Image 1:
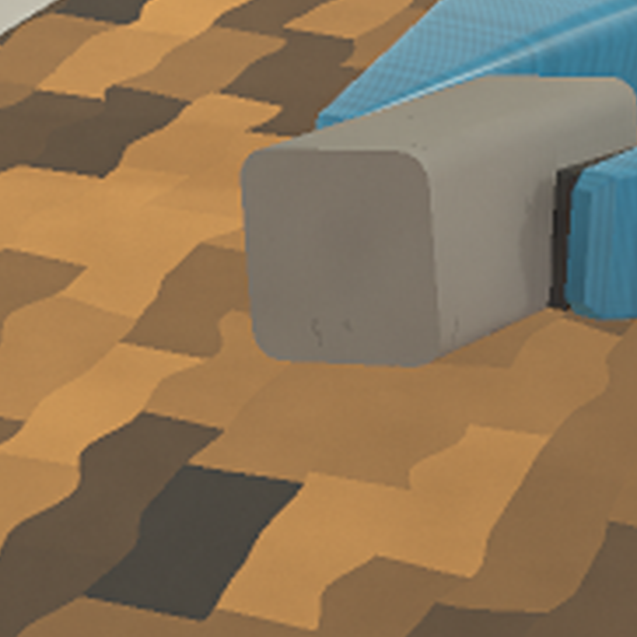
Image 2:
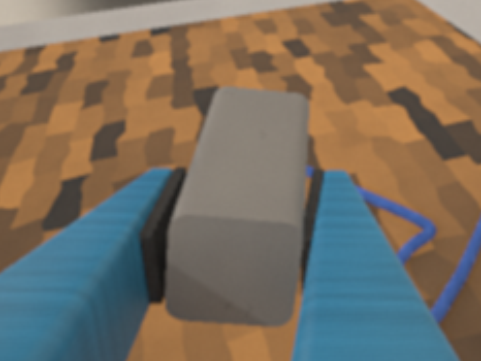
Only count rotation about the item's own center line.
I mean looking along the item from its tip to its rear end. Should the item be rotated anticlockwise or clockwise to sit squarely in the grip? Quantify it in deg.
clockwise, 9°

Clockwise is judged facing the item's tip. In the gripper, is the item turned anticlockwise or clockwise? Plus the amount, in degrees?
anticlockwise, 9°

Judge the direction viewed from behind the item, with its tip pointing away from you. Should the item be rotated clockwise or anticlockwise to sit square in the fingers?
anticlockwise
